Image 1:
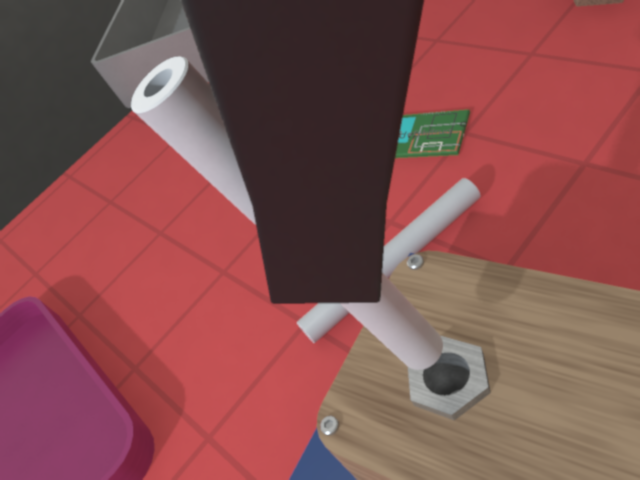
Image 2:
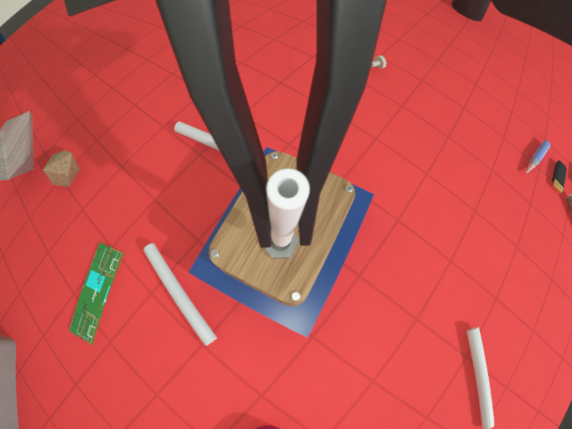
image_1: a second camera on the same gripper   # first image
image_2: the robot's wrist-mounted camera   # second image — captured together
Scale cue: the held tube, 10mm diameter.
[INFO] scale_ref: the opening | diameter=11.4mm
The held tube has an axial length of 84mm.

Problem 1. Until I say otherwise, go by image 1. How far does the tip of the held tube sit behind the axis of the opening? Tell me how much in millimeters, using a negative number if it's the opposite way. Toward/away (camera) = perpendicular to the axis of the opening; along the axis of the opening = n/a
-0.4

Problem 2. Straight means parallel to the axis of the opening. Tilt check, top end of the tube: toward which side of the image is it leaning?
Left

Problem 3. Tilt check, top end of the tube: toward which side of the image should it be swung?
Right

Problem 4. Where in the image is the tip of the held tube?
(421, 348)

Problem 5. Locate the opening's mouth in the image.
(446, 373)

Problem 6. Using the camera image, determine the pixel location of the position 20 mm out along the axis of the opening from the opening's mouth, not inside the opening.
(423, 330)

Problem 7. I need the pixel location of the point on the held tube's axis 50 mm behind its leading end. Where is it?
(297, 222)

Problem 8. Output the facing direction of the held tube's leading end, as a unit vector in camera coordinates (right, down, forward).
[0.53, 0.54, 0.66]

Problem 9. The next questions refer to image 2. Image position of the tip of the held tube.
(281, 236)

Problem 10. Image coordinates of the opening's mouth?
(280, 241)

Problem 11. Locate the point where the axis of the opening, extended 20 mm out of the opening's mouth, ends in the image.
(278, 229)

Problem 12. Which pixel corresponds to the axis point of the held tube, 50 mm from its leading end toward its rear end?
(284, 217)

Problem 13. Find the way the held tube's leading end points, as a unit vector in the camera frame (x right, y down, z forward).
[-0.02, 0.20, 0.98]

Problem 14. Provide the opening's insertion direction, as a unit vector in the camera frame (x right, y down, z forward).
[0.03, 0.36, 0.93]

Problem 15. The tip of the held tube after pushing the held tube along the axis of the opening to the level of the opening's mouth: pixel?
(282, 244)

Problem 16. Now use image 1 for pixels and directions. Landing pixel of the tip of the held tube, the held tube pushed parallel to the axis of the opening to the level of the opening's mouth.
(438, 379)

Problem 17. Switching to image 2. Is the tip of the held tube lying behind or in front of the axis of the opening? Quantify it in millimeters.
In front, 2.1 mm

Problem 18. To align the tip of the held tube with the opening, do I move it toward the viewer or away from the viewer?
Away
